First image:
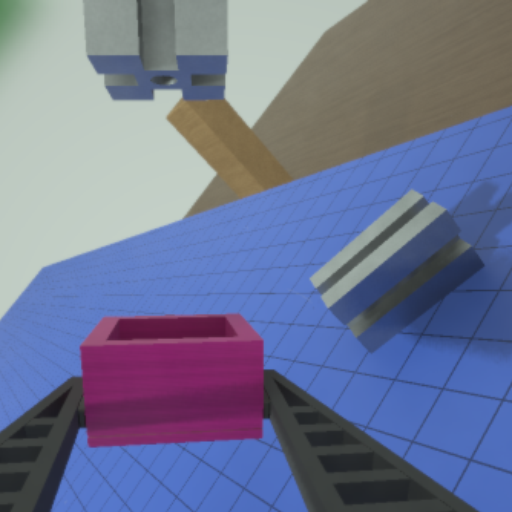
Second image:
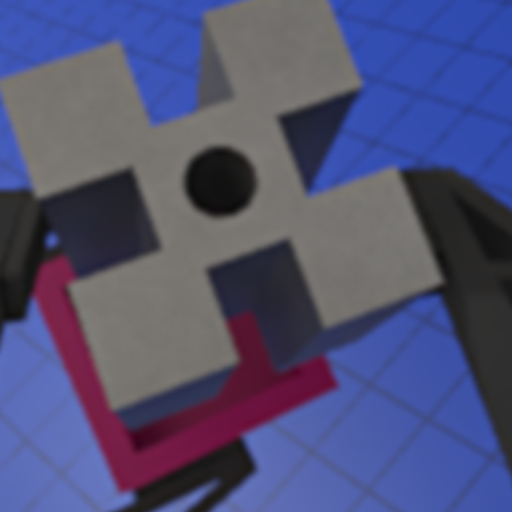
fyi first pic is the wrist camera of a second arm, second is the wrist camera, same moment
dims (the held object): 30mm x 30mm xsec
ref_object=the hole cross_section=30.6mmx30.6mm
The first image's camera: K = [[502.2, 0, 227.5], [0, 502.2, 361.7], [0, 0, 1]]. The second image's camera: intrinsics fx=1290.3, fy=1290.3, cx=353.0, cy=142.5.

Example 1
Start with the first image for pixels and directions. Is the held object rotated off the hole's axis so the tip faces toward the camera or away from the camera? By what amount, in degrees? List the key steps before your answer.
Tip at [163, 80]
10 mm back along its center line: [162, 34]
If it were straight, that would be at [162, 33]
The difference has a component of 0.9 px away from the camera
At about 1.63 px/mm, that's 0.9 / 1.63 = 0.6 mm
Its rear end leans asin(0.6 / 10) = 3° that way, so its tip points toward the camera
=> 3 deg toward
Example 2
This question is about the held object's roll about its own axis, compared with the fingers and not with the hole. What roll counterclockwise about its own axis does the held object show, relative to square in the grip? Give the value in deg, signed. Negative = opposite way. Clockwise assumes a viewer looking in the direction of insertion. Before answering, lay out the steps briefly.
Across its tip, its midline runs from [101, 80] to [225, 80]
Square in the fingers, that would run from [108, 87] to [223, 73]
So it's rolled about 18° counterclockwise
=> 18
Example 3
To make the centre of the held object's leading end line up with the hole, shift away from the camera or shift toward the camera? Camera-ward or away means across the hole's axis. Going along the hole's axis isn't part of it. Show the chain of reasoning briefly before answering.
Tip at [163, 80], hole at [173, 327]
Gap along the axis ≈ 59.5 mm
Pushed straight in, it lands at [172, 323]
Its miss has a component of 3.6 px away from the camera
Scale that way ≈ 0.65 px/mm
Offset = 3.6 / 0.65 = 5.5 mm
=> toward
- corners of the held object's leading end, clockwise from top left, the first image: [86, 55], [228, 55], [224, 99], [113, 100]
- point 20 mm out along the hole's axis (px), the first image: [170, 248]
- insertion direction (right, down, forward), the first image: [0.01, 0.97, 0.25]
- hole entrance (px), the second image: [182, 330]
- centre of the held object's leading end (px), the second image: [204, 272]
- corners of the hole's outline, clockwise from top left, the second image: [62, 288], [226, 213], [301, 373], [135, 454]
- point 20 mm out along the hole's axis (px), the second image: [177, 320]
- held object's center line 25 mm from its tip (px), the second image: [210, 238]
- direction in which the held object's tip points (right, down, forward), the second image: [-0.14, 0.24, 0.96]
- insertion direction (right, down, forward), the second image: [-0.09, 0.22, 0.97]
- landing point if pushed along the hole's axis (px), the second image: [211, 316]
